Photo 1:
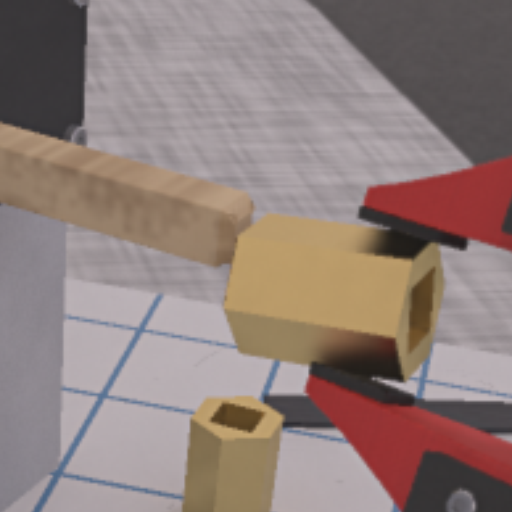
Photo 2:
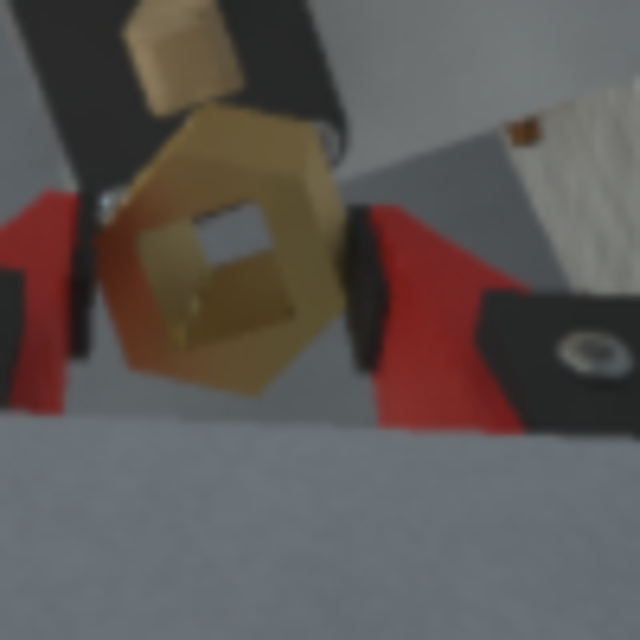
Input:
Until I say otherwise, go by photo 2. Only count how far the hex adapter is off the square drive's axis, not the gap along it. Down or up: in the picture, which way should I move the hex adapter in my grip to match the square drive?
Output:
up
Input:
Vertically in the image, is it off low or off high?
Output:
Low
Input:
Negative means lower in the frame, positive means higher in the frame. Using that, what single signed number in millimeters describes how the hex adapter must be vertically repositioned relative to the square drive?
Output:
+12.8 mm
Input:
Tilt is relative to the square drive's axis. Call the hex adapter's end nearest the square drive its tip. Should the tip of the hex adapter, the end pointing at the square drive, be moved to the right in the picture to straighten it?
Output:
No
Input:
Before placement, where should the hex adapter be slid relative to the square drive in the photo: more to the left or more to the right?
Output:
It should be slid more to the left.
